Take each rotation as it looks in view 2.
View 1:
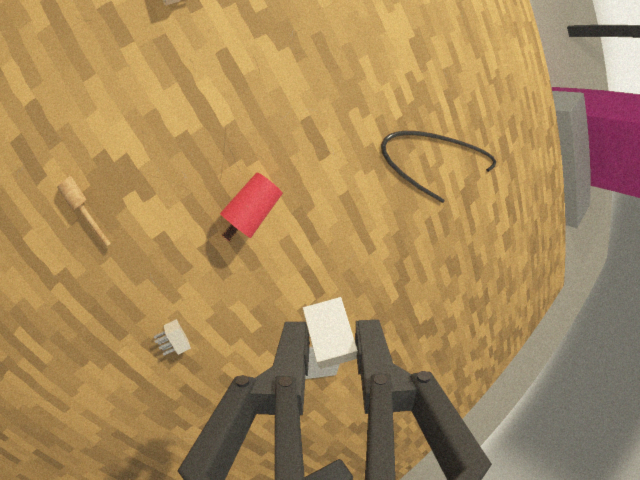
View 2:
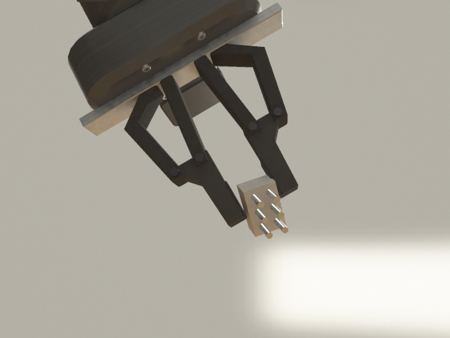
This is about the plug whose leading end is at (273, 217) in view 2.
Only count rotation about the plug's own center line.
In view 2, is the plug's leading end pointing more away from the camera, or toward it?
Toward

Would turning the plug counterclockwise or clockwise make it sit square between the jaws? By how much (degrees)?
Counterclockwise, 13.7°

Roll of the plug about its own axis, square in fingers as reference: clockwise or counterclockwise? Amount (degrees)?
Clockwise, 13.7°
